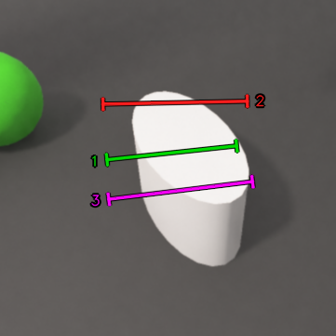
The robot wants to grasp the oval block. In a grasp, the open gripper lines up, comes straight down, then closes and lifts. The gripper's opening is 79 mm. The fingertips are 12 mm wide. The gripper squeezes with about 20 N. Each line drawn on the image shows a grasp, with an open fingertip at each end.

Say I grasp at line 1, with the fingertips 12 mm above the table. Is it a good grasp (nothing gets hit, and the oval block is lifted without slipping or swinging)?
Yes
